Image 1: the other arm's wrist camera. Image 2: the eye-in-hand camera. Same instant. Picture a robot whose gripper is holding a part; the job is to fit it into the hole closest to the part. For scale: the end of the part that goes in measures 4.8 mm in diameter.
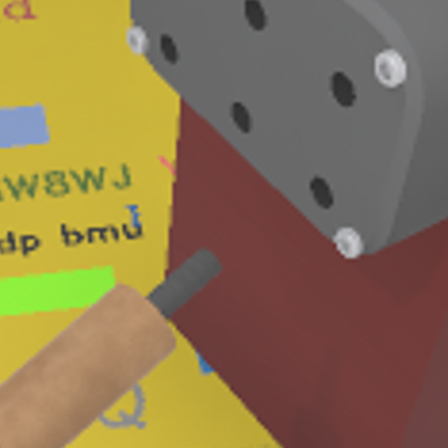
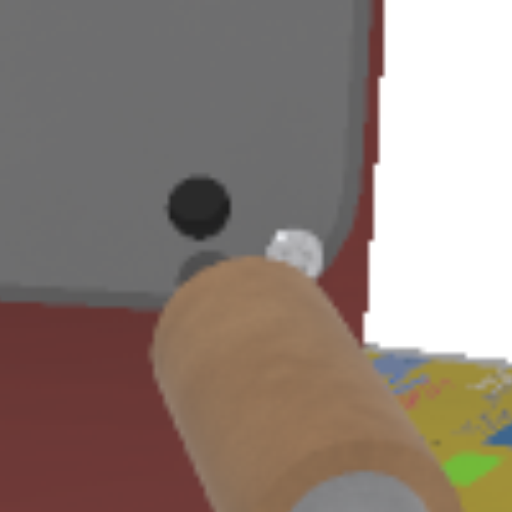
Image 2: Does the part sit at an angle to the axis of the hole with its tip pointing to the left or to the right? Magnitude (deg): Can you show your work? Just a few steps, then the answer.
Tip at [207, 278]
30 mm back along its center line: [295, 436]
If it were straight, that would be at [220, 342]
The difference has a component of 79.5 px to the right
At about 15.53 px/mm, that's 79.5 / 15.53 = 5.1 mm
Its rear end leans asin(5.1 / 30) = 10° that way, so its tip points to the left
=> Left, 10°

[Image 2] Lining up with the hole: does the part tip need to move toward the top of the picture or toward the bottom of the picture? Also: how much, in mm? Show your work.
Tip at [207, 278], hole at [199, 207]
Gap along the axis ≈ 21.0 mm
Pushed straight in, it lands at [200, 245]
Its miss has a component of 37.5 px toward the bottom of the picture
Scale that way ≈ 11.77 px/mm
Offset = 37.5 / 11.77 = 3.2 mm
=> Up, 3.2 mm

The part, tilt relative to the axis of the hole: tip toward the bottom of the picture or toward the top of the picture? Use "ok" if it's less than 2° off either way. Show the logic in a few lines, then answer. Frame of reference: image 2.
Tip at [207, 278]
30 mm back along its center line: [295, 436]
If it were straight, that would be at [220, 342]
The difference has a component of 95.7 px toward the bottom of the picture
At about 15.44 px/mm, that's 95.7 / 15.44 = 6.2 mm
Its rear end leans asin(6.2 / 30) = 12° that way, so its tip points toward the top of the picture
=> Up
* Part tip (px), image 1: [211, 259]
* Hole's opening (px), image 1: [321, 192]
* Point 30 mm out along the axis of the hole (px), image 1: [162, 267]
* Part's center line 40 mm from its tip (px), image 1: [21, 426]
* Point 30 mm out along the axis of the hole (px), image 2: [209, 251]
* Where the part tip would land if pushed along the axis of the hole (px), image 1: [319, 208]
